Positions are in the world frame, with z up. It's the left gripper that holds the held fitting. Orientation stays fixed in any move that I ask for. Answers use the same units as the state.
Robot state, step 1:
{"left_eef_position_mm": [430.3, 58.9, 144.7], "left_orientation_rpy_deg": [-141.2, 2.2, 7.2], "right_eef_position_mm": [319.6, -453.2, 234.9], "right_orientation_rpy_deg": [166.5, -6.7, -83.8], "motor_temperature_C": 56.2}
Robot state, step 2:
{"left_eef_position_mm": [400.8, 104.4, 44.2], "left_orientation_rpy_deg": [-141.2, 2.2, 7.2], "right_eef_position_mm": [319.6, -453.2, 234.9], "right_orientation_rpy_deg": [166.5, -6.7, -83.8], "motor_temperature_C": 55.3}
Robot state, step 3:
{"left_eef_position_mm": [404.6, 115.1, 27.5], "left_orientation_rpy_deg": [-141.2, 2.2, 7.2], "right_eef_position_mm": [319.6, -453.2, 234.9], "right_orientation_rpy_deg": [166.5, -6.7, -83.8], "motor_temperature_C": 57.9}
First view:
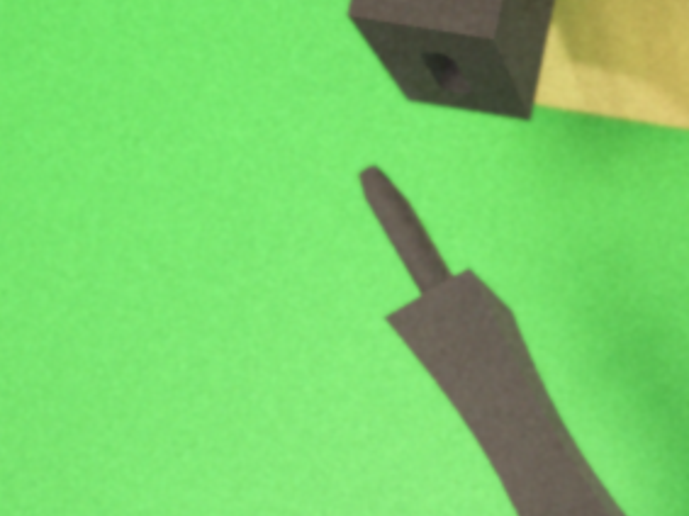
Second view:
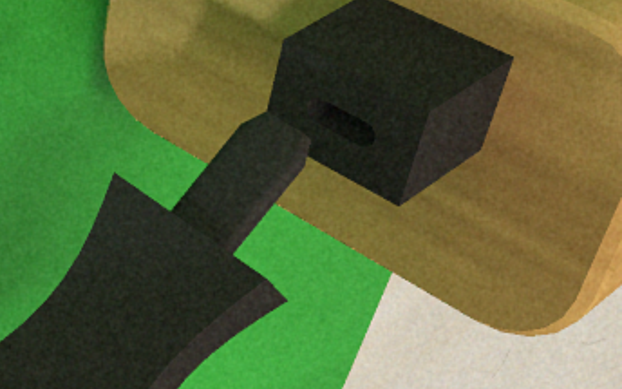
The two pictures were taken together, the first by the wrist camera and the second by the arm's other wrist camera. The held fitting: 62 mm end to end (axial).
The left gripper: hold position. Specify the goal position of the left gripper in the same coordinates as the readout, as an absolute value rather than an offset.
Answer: [404.6, 115.1, 27.5]

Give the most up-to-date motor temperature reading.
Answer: 57.9 C

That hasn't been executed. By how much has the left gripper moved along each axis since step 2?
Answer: [3.8, 10.7, -16.7]
